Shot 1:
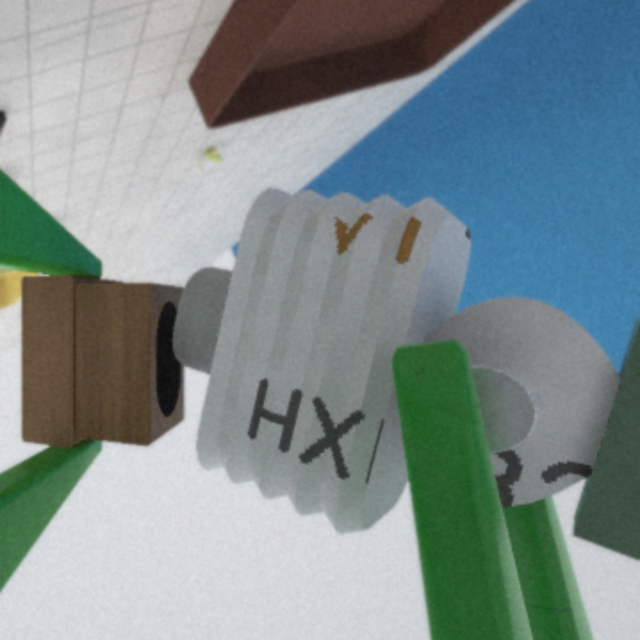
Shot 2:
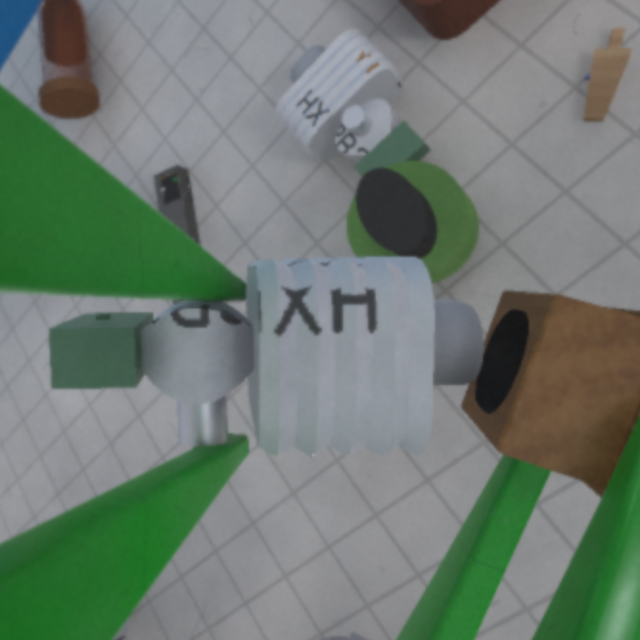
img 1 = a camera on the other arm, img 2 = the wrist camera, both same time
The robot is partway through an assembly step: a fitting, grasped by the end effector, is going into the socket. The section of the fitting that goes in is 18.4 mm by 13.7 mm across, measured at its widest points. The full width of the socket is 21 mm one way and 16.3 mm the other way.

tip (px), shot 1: x=196, y=316
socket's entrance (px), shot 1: x=169, y=358
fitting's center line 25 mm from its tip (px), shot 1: x=342, y=354
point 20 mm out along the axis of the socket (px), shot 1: x=287, y=363
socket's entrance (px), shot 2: x=499, y=360
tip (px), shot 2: x=460, y=341
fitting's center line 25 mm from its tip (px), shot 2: x=311, y=343
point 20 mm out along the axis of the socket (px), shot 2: x=371, y=320
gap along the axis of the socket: 0.48 cm
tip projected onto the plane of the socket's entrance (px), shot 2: x=489, y=350
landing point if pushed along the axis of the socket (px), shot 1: x=170, y=316
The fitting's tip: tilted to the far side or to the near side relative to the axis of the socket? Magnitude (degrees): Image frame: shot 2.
12° to the far side
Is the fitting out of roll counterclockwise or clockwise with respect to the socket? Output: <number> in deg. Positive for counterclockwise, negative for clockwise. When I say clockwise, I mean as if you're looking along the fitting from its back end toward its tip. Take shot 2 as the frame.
0
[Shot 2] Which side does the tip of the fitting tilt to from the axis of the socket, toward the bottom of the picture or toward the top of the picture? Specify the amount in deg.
18° up
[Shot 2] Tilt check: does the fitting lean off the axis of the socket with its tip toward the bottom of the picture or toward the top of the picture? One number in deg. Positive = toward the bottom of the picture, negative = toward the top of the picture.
-18
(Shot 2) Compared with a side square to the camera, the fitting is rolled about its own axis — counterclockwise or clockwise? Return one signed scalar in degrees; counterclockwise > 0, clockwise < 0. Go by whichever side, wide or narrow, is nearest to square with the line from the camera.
-9
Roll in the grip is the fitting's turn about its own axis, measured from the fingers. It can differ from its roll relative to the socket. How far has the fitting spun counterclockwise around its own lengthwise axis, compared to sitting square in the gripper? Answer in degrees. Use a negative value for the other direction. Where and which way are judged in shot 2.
-6
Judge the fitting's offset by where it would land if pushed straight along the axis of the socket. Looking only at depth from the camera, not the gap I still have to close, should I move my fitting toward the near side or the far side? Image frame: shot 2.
Toward the near side.
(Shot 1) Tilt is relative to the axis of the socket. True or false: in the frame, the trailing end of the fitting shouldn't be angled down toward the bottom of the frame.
True
